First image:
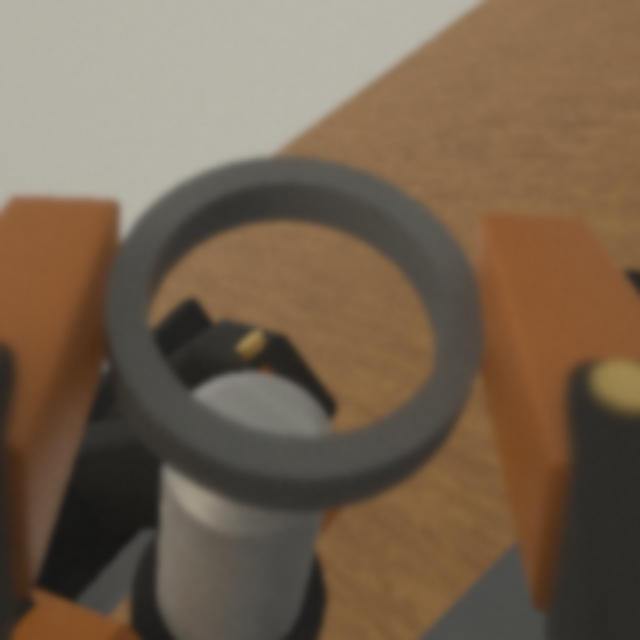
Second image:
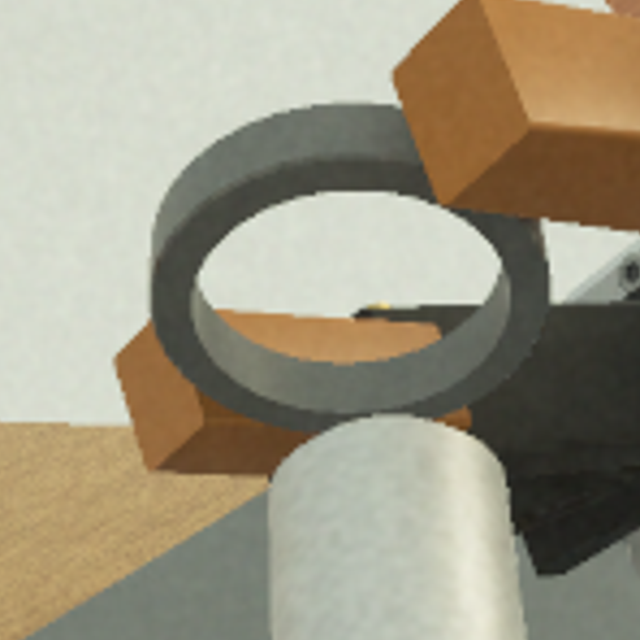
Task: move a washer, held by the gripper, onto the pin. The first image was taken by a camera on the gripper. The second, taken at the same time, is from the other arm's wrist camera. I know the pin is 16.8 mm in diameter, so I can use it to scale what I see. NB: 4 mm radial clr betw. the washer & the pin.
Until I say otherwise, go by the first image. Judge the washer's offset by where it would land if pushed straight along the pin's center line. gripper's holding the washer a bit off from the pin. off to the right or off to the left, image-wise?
to the right

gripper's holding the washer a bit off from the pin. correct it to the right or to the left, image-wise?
to the left

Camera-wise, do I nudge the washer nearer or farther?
nearer

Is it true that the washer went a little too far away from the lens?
Yes
